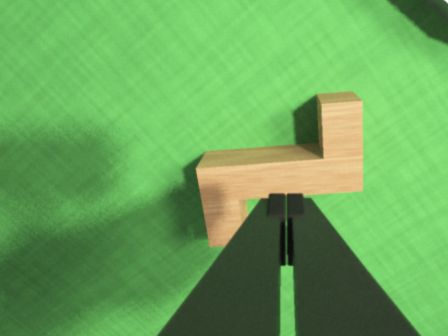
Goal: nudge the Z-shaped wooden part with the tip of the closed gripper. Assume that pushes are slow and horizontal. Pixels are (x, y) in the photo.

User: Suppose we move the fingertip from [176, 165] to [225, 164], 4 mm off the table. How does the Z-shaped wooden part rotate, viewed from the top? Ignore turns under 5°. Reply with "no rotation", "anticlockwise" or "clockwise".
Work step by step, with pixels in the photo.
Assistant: In the photo, it goes mostly right.
The center of mass is at [280, 170]. Projected to the push's height, it's at [280, 163].
The push's line passes through the center of mass.
Pushing right, through the center of mass, slides it with almost no turn.
Answer: no rotation
